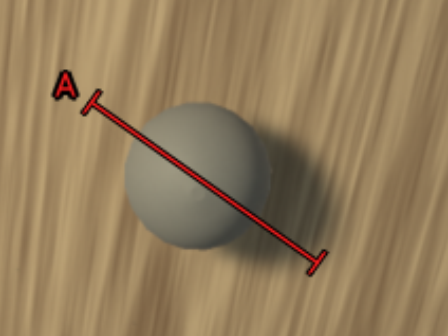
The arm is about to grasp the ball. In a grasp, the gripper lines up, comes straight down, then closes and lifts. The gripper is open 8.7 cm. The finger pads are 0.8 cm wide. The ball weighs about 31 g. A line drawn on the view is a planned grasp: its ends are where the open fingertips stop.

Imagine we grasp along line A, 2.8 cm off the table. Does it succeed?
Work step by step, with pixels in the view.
Open fingertips: (91, 102) and (317, 262)
Way in: clear.
The fingers overlap it by 1.8 cm from their tips.
Width at the pads: 4.4 cm
Once gripped, the pads press on it about 10° from head-on.
Weight: about 31 g
Center of mass: (197, 176), 0.1 cm horizontally from the middle of where it's gripped
The pads can hold that.
Answer: Yes
